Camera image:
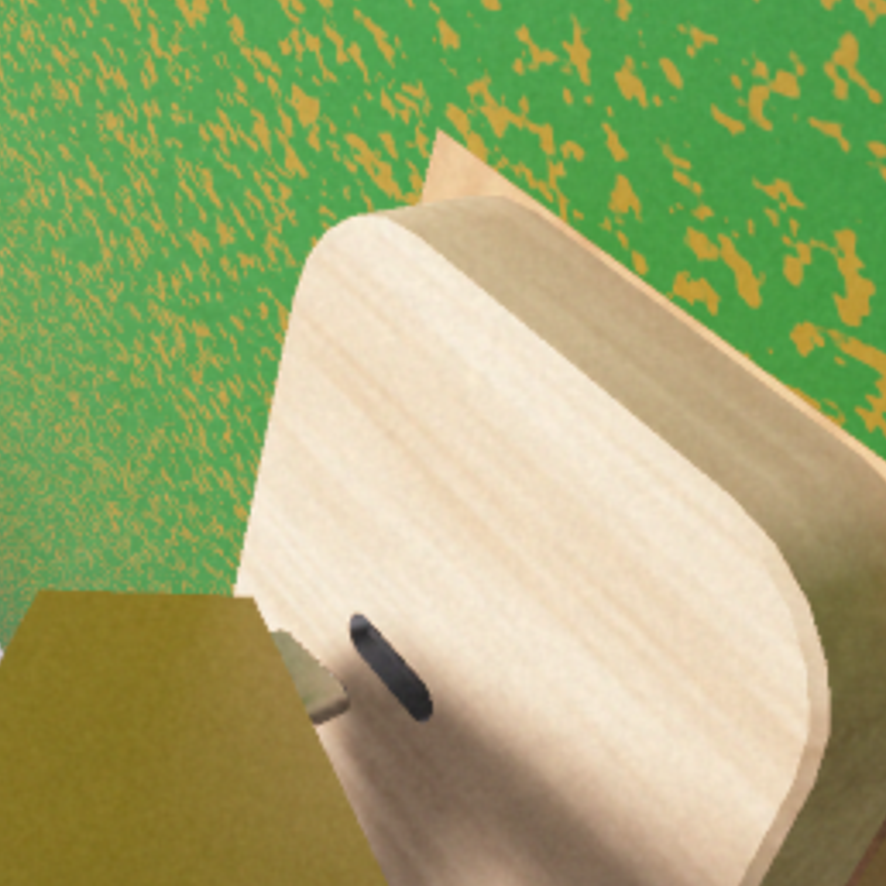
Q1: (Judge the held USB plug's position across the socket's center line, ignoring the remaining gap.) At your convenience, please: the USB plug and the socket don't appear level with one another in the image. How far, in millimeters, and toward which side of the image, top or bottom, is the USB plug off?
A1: Toward the top, 1.4 mm
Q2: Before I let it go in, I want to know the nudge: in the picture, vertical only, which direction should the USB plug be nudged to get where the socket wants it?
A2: Down
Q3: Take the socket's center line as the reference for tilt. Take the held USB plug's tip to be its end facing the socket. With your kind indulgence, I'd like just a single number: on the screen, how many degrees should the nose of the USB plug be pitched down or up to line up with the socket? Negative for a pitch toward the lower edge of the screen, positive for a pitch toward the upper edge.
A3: -7°
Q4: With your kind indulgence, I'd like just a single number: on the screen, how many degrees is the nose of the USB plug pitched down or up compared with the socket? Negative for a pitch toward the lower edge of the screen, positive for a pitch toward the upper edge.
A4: +7°
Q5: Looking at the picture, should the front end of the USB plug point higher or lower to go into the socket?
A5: lower
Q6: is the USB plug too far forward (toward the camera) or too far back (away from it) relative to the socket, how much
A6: too far back, 2.7 mm
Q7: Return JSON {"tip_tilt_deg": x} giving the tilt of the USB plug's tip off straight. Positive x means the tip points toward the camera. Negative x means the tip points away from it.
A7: {"tip_tilt_deg": 9}
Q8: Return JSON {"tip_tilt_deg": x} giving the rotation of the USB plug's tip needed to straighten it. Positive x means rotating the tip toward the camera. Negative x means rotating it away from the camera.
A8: {"tip_tilt_deg": -9}
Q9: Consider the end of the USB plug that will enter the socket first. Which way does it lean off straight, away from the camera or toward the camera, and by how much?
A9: Toward the camera, 9°
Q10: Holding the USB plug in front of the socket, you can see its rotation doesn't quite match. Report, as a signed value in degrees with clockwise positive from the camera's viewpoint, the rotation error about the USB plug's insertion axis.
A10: -12 degrees
